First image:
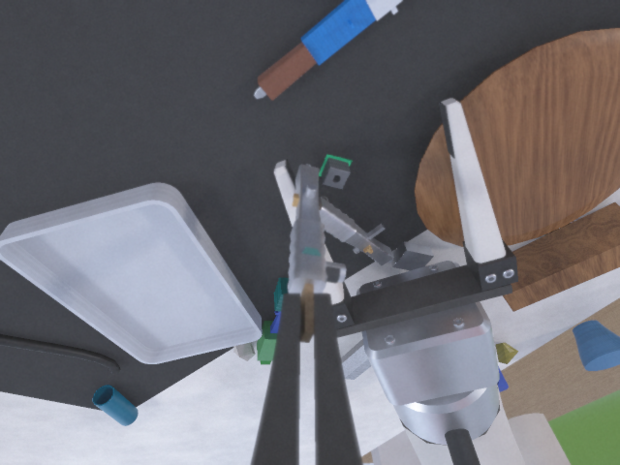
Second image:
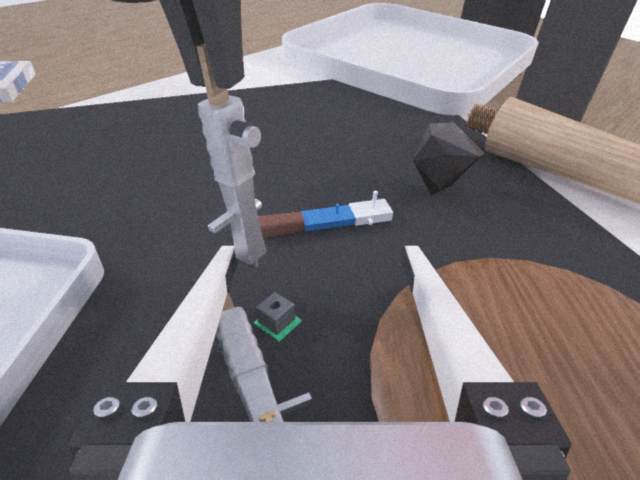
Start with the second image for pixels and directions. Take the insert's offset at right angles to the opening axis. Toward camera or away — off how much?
16 mm away from the camera.

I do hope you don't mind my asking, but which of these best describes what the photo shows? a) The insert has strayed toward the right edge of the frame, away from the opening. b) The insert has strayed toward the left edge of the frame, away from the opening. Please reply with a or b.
b

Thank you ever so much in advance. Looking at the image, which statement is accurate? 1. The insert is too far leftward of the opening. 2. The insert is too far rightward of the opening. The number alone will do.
1

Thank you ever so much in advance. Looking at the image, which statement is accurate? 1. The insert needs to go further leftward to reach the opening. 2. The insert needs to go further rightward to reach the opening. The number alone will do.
2

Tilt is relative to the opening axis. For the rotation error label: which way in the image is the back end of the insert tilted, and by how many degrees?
Left, 2°

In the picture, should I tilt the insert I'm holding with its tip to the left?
Yes
